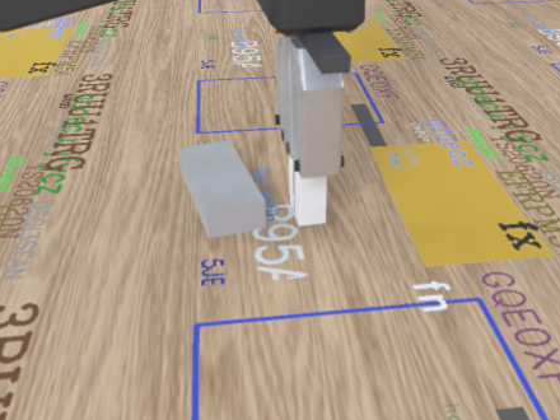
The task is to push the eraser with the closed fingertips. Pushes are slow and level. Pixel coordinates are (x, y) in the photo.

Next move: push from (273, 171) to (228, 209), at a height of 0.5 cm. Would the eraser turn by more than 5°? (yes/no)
yes
